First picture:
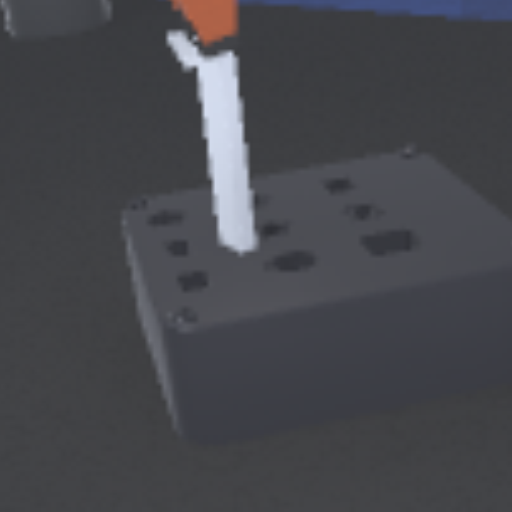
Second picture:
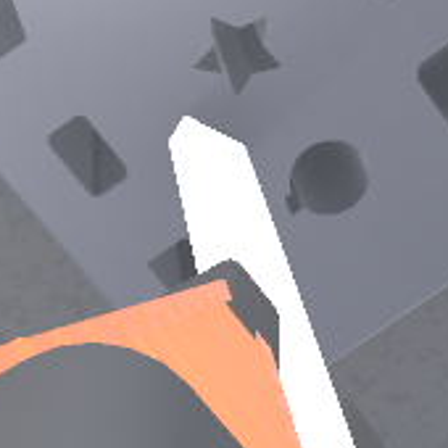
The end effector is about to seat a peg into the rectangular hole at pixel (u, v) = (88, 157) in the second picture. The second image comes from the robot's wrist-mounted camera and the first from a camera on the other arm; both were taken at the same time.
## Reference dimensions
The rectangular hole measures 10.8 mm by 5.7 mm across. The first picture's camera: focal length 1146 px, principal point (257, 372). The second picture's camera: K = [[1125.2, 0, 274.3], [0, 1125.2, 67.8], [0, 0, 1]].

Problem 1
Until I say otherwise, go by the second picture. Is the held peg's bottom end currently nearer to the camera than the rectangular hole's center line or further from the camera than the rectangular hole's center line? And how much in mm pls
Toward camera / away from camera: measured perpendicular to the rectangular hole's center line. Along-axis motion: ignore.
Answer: 0 mm

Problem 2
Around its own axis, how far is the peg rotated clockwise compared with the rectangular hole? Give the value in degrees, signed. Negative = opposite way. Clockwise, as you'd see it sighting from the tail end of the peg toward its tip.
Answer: -24

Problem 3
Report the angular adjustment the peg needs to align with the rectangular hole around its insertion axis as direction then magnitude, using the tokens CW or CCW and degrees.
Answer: CW 24

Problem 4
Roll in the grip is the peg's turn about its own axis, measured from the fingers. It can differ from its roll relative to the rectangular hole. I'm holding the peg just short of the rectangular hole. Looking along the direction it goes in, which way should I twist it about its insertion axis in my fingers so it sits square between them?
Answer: Clockwise

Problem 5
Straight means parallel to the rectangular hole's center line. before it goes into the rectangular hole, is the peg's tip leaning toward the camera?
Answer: yes

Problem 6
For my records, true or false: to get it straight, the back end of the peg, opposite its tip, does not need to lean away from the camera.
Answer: True

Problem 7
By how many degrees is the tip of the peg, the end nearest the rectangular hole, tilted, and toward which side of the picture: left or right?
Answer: 2° to the left

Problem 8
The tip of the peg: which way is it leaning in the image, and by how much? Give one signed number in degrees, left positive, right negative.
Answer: 2°
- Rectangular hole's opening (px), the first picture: (179, 247)
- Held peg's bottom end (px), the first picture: (238, 245)
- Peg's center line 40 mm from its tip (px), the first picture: (218, 83)
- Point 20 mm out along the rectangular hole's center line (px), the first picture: (166, 169)
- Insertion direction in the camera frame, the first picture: [0.11, 0.88, 0.47]
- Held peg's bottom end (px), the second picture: (206, 143)
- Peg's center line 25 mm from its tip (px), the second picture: (234, 237)
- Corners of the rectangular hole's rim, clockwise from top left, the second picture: (45, 139), (81, 114), (130, 174), (95, 198)
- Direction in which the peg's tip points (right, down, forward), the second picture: [-0.18, -0.36, 0.91]
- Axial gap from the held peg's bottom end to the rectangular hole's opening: 1 mm
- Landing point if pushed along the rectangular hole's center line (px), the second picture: (206, 141)
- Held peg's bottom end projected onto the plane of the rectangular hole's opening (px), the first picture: (238, 247)

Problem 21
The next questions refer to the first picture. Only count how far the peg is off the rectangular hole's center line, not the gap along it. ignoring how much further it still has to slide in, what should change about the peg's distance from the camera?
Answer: make it farther
